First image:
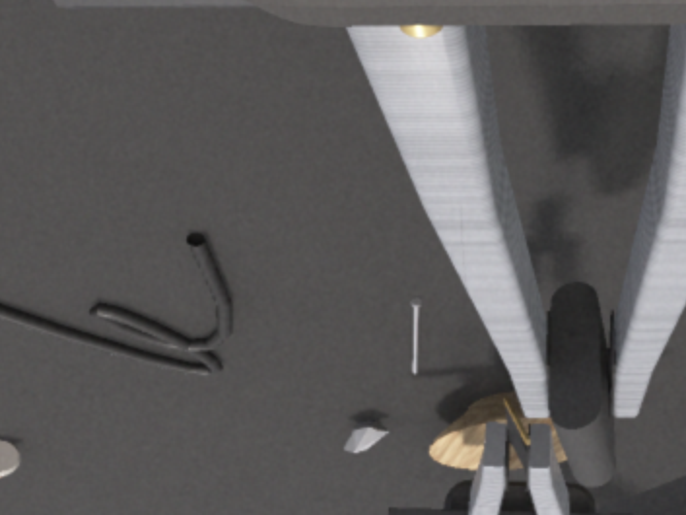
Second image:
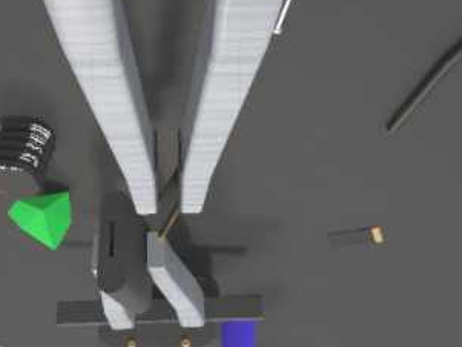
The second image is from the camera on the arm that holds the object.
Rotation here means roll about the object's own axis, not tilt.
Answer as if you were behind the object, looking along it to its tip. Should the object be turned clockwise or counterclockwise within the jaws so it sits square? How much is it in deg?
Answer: 28 deg counterclockwise
